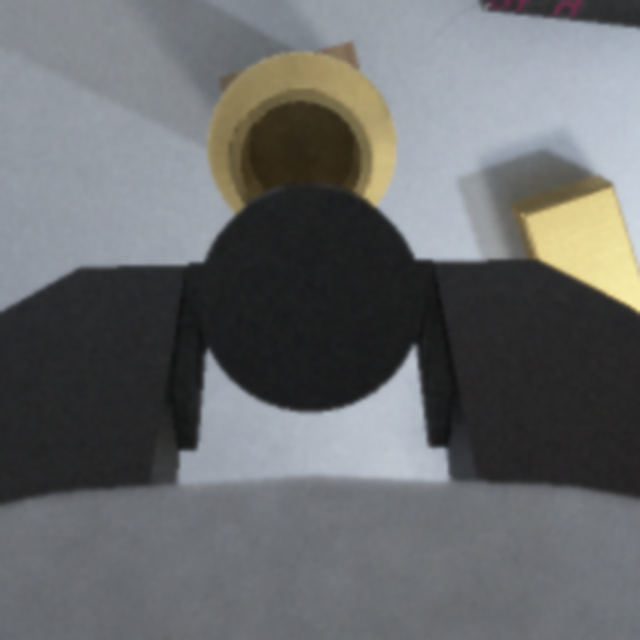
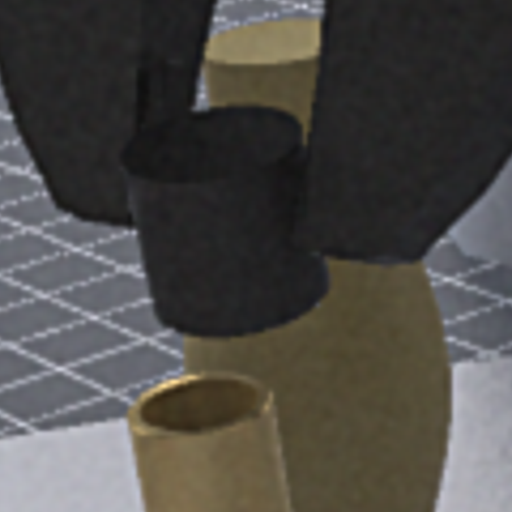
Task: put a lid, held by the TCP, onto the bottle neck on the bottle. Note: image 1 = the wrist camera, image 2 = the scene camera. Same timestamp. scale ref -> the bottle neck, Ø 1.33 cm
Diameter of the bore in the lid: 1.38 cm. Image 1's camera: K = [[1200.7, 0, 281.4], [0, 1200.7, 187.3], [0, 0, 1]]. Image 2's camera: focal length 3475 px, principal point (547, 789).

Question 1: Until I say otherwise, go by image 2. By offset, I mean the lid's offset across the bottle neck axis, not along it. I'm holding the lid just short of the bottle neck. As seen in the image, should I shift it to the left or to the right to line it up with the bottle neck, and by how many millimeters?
To the left, 5.5 mm

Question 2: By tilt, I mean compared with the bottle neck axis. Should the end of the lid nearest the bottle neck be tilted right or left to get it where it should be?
left

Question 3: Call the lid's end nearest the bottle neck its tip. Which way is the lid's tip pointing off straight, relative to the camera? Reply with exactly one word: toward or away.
away

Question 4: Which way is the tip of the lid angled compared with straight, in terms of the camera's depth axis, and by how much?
Away from the camera, 2°

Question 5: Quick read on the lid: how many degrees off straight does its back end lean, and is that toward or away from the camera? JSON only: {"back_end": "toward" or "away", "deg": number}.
{"back_end": "toward", "deg": 2}

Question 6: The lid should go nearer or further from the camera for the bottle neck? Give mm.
Nearer, 7.7 mm.

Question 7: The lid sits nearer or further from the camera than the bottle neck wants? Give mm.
Further, 7.7 mm.

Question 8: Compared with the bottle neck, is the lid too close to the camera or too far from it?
Too far
